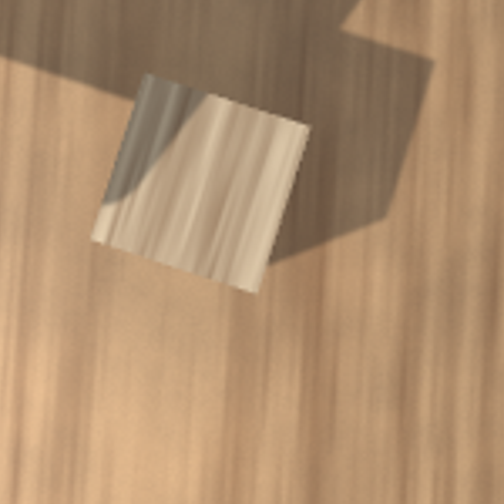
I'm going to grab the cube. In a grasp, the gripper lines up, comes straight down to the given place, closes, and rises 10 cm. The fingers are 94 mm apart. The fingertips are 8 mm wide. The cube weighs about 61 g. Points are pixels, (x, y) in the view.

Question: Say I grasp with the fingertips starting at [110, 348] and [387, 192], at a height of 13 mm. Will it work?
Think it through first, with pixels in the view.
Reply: Way in: clear.
The fingers overlap it by 33 mm from their tips.
They meet a corner or a slope.
That's too steep for friction to hold.
Answer: No
